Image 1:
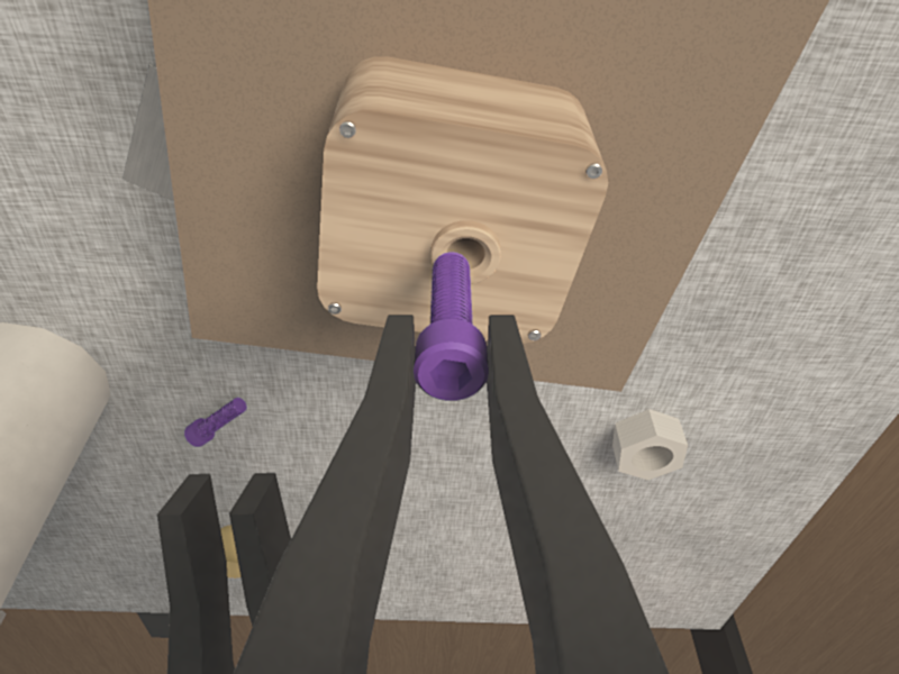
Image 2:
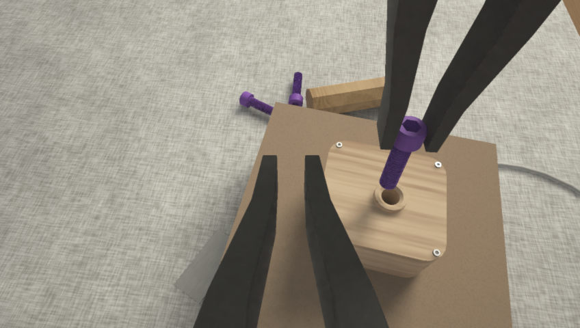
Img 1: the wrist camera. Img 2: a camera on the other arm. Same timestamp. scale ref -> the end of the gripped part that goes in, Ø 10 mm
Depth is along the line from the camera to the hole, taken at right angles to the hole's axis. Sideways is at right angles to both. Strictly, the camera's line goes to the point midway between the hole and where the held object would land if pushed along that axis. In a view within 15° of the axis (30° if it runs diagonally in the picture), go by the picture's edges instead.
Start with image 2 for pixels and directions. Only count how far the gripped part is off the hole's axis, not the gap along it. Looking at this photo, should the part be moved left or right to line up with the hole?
It should be moved right.
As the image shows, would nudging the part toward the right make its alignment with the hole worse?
No
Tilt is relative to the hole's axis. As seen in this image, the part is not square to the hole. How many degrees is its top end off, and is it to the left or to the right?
3.6 degrees, to the left
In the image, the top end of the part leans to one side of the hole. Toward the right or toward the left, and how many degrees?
Toward the left, 3.6°
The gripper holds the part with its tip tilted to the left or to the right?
The tip is tilted to the right.
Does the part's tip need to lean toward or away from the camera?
It needs to lean away from the camera.
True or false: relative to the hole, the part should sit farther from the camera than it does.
False
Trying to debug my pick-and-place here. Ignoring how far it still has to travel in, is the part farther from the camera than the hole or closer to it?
Farther
